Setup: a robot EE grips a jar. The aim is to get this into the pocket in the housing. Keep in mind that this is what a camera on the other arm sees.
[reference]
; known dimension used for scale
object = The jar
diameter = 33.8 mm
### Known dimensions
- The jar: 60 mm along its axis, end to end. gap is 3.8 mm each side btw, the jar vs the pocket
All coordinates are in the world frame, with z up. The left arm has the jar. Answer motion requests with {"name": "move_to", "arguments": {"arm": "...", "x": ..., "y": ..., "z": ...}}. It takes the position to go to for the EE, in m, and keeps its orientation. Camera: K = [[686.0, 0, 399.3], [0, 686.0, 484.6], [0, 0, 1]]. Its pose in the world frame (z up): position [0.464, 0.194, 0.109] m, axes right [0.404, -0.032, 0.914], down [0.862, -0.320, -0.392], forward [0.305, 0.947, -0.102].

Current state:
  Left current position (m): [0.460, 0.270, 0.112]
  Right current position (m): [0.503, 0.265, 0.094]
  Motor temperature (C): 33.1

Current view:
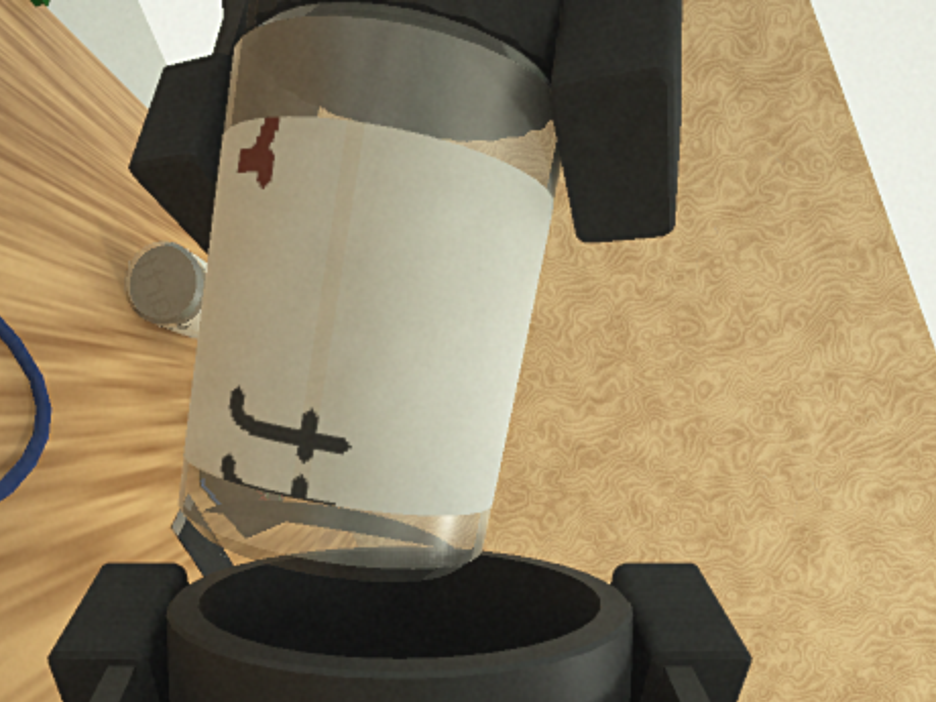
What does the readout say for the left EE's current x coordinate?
0.460

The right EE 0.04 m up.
{"name": "move_to", "arguments": {"arm": "right", "x": 0.503, "y": 0.265, "z": 0.134}}
